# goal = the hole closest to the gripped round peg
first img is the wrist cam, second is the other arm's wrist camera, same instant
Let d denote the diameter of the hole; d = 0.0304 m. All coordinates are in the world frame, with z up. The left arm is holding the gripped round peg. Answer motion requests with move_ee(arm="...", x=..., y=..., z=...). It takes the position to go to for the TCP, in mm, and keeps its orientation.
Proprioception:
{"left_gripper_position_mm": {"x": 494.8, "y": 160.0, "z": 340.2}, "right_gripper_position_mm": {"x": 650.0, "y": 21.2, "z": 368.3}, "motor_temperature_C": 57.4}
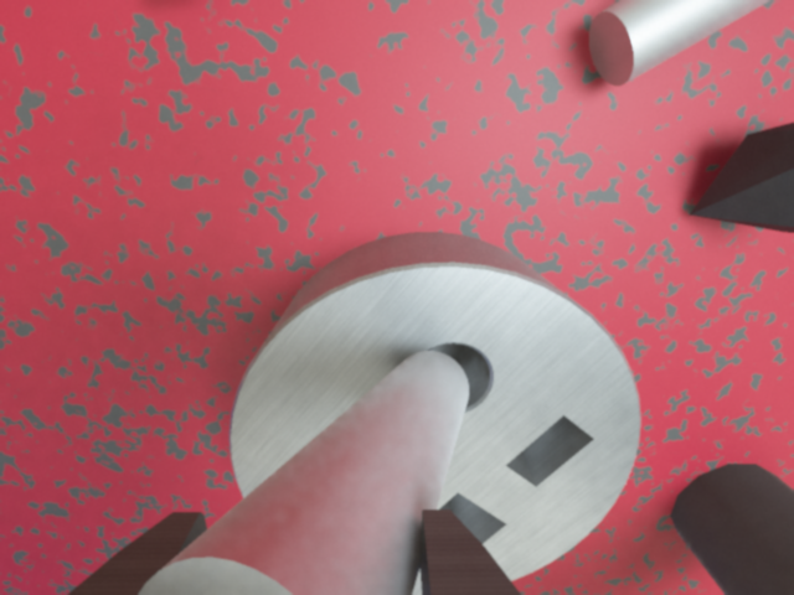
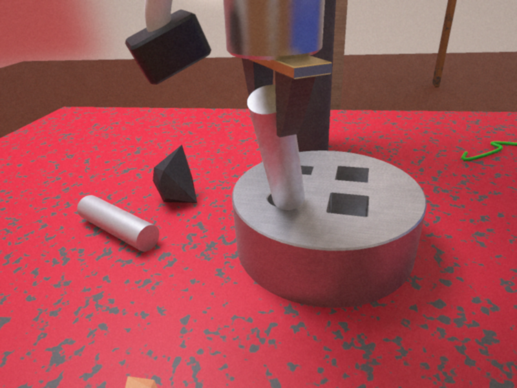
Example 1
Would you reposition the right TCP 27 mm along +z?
move_ee(arm="right", x=650.0, y=21.2, z=395.3)
